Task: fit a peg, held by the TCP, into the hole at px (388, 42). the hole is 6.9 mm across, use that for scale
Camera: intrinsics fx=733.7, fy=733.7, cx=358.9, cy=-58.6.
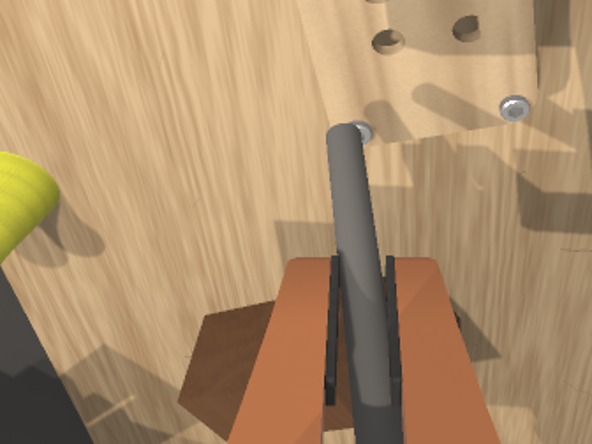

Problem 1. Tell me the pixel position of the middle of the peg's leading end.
[343, 135]

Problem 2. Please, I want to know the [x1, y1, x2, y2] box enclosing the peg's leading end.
[325, 123, 361, 147]

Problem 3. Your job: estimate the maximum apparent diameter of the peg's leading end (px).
36 px

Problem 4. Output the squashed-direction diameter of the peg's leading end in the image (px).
24 px

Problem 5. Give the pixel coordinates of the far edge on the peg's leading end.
[344, 147]

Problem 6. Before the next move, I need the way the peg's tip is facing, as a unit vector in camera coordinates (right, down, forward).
[-0.11, -0.54, 0.83]

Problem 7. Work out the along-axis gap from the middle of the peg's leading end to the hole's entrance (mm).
23.8 mm

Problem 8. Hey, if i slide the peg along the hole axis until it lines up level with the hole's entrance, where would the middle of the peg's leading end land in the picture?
[339, 47]

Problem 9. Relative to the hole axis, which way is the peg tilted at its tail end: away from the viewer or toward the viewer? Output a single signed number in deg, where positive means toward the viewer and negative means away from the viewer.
-1.5

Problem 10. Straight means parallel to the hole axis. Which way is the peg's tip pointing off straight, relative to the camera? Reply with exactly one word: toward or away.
toward

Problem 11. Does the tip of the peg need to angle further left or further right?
Further right

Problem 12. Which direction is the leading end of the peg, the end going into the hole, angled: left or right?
left

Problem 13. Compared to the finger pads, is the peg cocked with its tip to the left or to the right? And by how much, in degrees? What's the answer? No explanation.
left, 6.5 deg

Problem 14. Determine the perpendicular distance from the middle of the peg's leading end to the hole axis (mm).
10.1 mm
